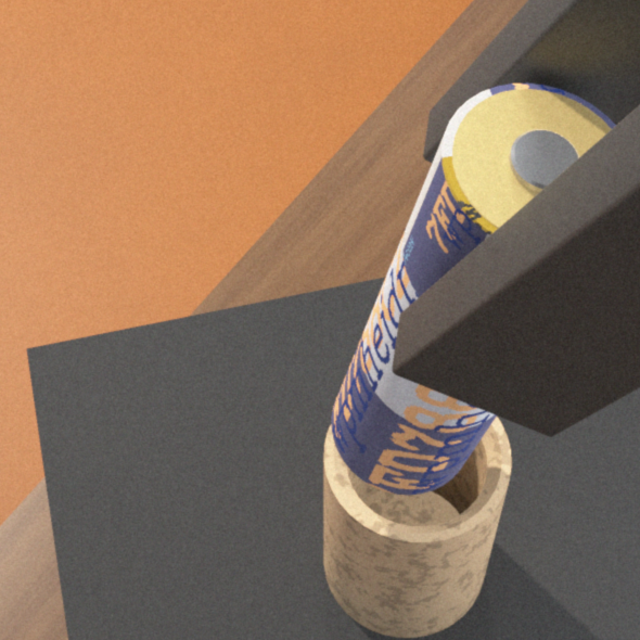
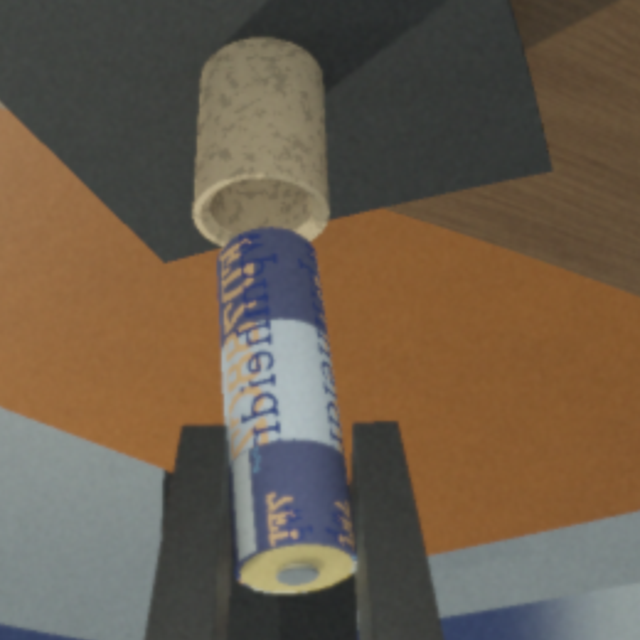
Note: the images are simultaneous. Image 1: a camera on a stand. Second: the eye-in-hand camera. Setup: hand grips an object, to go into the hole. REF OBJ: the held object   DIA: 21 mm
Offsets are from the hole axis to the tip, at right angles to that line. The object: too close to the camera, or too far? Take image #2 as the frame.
Too far
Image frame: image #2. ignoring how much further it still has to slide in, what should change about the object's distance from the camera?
make it closer
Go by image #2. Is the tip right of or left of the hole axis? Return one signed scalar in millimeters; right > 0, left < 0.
1.1
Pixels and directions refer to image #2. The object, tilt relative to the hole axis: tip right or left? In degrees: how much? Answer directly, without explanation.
left, 4°
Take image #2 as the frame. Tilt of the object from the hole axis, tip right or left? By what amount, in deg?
left, 4°
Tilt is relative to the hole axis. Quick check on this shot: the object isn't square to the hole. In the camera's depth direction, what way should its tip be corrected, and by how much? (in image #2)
Toward the camera, 10°
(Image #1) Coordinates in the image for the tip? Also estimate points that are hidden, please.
[401, 428]
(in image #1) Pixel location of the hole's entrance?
[417, 455]
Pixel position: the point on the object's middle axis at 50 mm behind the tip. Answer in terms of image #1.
[491, 261]
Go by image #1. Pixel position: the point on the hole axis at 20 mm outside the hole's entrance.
[425, 390]
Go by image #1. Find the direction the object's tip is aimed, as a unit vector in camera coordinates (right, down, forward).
[-0.16, 0.45, 0.88]
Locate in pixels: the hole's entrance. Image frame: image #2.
[261, 215]
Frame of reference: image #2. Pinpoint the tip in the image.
[266, 261]
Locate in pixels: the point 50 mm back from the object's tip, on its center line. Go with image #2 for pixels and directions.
[286, 467]
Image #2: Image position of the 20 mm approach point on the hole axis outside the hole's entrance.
[261, 295]
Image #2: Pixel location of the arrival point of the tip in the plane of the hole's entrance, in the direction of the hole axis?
[266, 223]
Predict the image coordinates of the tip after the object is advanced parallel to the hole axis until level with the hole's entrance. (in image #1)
[398, 458]
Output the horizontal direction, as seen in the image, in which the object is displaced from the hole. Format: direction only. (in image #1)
left
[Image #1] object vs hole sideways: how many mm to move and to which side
2.9 mm, right
